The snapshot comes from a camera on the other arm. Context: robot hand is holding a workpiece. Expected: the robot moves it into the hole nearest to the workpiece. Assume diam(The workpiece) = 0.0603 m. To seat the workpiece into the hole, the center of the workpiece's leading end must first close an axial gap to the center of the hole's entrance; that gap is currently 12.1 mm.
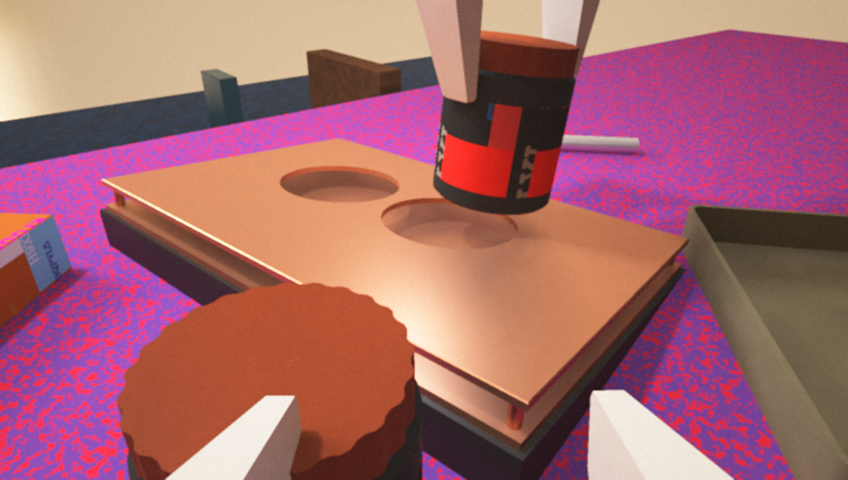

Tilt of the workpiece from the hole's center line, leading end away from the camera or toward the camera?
Away

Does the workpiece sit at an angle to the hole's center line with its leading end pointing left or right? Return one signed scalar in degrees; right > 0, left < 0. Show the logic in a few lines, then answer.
Leading end at [489, 193]
50 mm back along its center line: [506, 95]
If it were straight, that would be at [502, 94]
The difference has a component of 3.9 px right
At about 2.09 px/mm, that's 3.9 / 2.09 = 1.9 mm
Its rear end leans asin(1.9 / 50) = 2° that way, so its leading end points left
=> -2

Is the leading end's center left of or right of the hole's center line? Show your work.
Leading end at [489, 193], hole at [449, 220]
Gap along the axis ≈ 12.1 mm
Pushed straight in, it lands at [487, 214]
Its miss has a component of 36.7 px right
Scale that way ≈ 1.95 px/mm
Offset = 36.7 / 1.95 = 18.8 mm
=> Right

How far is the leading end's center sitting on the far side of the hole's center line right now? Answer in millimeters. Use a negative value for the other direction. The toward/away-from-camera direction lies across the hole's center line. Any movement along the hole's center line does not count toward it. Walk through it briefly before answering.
Leading end at [489, 193], hole at [449, 220]
Gap along the axis ≈ 12.1 mm
Pushed straight in, it lands at [487, 214]
Its miss has a component of 10.0 px away from the camera
Scale that way ≈ 0.68 px/mm
Offset = 10.0 / 0.68 = 14.7 mm
=> +14.7
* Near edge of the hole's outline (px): [443, 247]
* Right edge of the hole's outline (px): [518, 228]
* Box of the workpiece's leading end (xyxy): [436, 174, 544, 215]
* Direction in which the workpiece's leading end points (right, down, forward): [-0.11, 0.90, 0.42]
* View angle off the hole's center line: 69 degrees
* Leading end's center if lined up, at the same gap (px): [451, 197]
